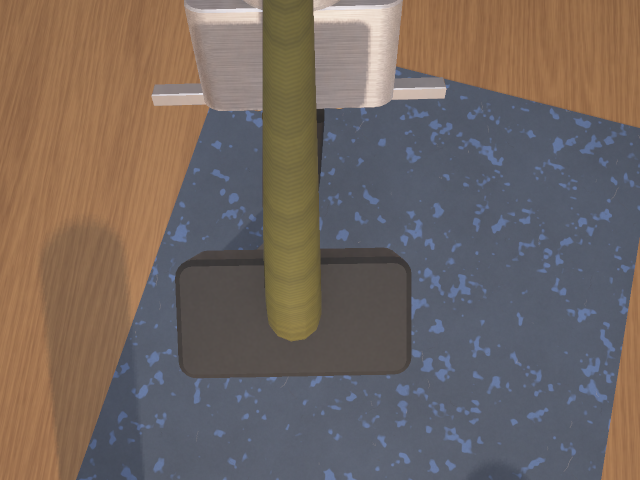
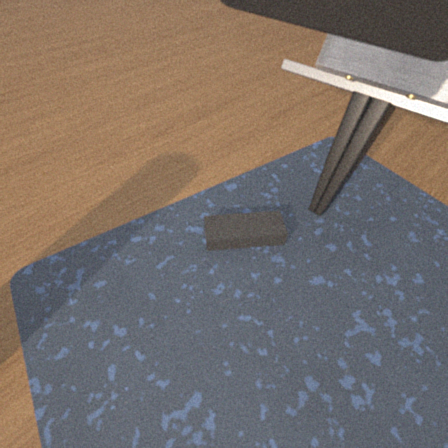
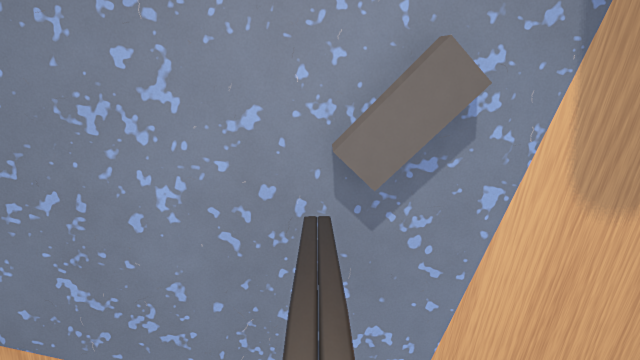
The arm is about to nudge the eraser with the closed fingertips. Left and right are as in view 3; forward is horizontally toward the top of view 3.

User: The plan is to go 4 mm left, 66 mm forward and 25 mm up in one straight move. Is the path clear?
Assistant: Yes.
